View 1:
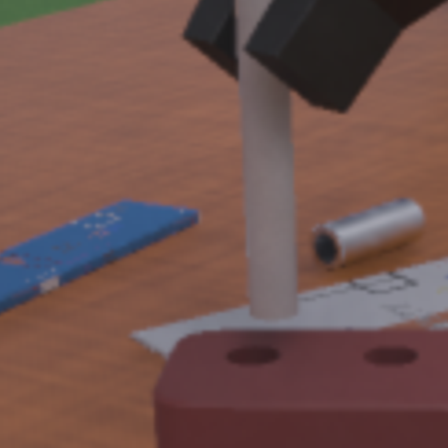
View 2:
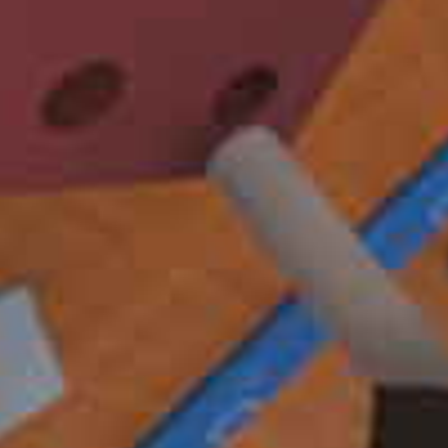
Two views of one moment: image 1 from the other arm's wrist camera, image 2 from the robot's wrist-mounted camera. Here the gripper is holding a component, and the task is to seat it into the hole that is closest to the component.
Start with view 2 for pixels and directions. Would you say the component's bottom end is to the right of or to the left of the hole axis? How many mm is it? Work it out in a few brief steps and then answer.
Leading end at (240, 156), hole at (245, 95)
Gap along the axis ≈ 5.8 mm
Pushed straight in, it lands at (210, 118)
Its miss has a component of 42.1 px left
Scale that way ≈ 9.87 px/mm
Offset = 42.1 / 9.87 = 4.3 mm
Final answer: 4.3 mm left
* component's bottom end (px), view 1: (274, 312)
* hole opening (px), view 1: (253, 355)
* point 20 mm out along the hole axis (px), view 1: (247, 228)
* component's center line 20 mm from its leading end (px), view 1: (268, 184)
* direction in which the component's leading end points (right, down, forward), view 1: [0.07, 0.94, 0.34]
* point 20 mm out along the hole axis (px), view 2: (356, 228)
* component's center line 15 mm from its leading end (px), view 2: (324, 262)
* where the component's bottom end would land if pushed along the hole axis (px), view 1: (275, 348)
